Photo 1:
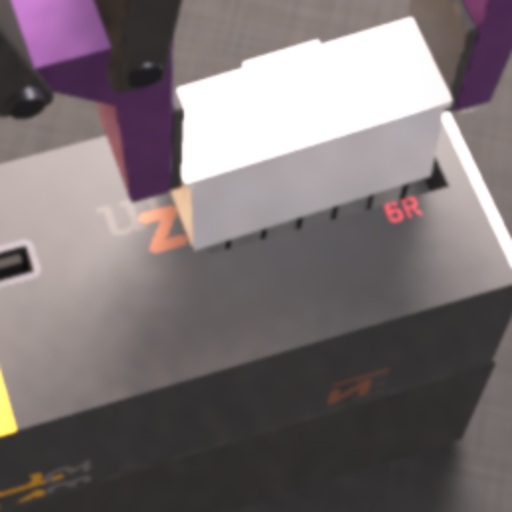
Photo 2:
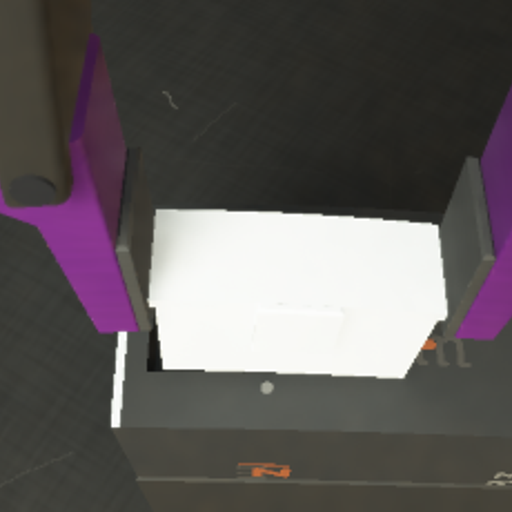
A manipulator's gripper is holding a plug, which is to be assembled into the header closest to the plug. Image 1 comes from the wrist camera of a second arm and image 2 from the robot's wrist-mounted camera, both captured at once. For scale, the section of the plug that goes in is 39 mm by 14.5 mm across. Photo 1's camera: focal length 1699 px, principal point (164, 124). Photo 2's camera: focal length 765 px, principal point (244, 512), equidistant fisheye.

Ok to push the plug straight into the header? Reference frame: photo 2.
No. Swing the plug's upper end 3° left, pivoting on its bottom. Shift the plug 2.8 mm left and 0.8 mm away from the camera. Then push it straight in.
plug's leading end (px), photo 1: (296, 174)
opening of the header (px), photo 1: (314, 179)
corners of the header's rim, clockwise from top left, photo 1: (179, 172), (413, 108), (449, 186), (210, 254)
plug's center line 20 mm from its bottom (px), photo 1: (300, 110)
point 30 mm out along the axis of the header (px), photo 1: (332, 75)
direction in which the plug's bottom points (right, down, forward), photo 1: [0.04, 0.50, 0.87]
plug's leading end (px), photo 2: (284, 333)
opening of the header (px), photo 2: (267, 331)
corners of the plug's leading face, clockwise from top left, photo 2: (168, 291), (397, 301), (402, 378), (163, 369)
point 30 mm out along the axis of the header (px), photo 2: (271, 231)
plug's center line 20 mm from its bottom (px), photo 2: (297, 270)
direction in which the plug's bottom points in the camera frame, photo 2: [-0.04, 0.23, 0.97]
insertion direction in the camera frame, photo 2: [0.01, 0.22, 0.98]
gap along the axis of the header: 1.3 mm
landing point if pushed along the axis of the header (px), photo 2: (284, 336)
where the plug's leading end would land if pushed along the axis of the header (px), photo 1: (295, 178)
